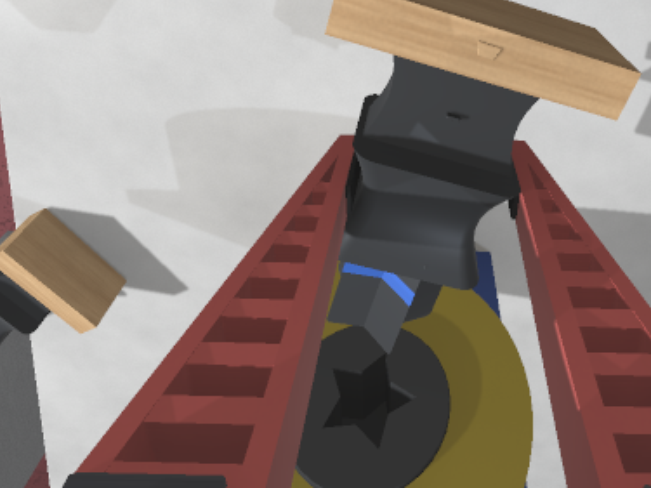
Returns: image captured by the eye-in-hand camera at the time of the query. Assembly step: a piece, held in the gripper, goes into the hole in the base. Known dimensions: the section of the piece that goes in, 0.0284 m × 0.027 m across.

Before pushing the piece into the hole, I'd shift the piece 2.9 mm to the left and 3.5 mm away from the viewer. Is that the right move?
Not yet. Swing the piece's rear end 16 degrees to the left, pivoting on its tip. Then make that move, and slide it straight in.
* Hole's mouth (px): (367, 396)
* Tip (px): (375, 304)
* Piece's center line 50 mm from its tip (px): (433, 150)
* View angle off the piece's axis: 43 degrees
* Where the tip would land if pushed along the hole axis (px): (377, 407)
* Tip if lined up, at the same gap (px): (364, 294)
